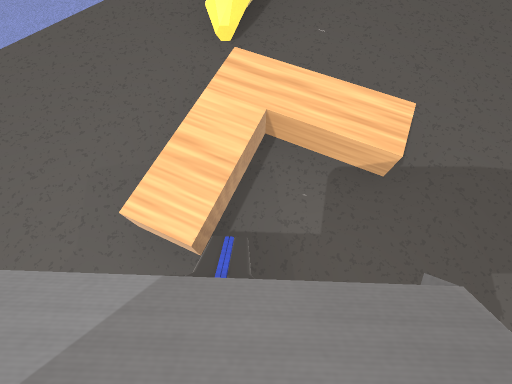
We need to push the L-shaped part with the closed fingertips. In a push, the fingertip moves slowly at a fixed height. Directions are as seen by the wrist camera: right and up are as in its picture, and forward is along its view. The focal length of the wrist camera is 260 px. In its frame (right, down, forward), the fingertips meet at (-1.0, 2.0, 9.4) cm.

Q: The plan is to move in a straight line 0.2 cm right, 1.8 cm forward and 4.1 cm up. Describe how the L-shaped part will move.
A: It slides, and turns clockwise by about 15° (seen from above).

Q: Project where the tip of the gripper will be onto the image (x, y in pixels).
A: (238, 143)

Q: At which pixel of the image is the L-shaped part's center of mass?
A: (265, 132)
